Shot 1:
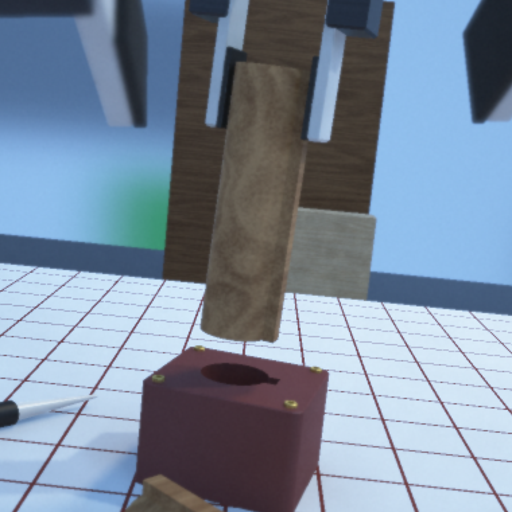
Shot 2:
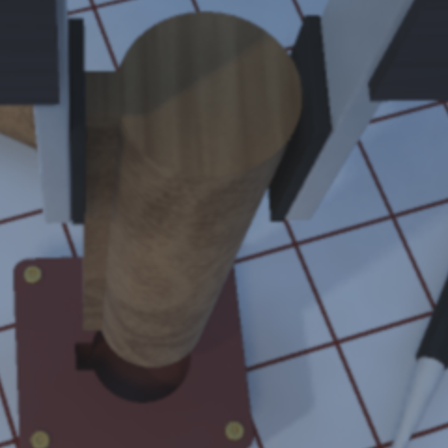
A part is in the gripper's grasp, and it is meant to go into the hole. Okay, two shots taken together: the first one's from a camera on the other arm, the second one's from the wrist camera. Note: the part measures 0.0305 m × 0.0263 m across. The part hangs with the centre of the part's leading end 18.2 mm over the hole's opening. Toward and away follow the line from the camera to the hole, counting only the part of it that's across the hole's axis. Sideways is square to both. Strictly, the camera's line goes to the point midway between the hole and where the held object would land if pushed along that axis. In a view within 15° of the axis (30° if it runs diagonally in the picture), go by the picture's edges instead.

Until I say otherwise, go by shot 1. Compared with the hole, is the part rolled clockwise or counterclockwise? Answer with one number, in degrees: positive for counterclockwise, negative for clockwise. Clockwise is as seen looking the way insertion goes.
-2.4
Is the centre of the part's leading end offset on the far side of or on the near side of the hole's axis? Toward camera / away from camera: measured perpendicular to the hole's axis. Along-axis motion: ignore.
near side
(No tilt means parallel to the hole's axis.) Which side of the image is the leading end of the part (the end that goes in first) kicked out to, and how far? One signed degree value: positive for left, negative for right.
2.5°
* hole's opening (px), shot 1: (234, 373)
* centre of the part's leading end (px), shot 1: (233, 331)
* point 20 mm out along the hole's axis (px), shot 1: (239, 325)
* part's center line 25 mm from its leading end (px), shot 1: (242, 269)
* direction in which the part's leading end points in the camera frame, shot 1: [-0.14, 0.98, 0.16]
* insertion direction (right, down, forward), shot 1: [-0.09, 0.98, 0.16]
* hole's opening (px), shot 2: (141, 354)
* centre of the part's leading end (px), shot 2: (151, 316)
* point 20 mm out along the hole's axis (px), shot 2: (149, 331)
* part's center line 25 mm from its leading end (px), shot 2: (160, 282)
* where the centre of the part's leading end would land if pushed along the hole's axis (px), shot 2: (143, 338)
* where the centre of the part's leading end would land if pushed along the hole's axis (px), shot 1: (228, 376)
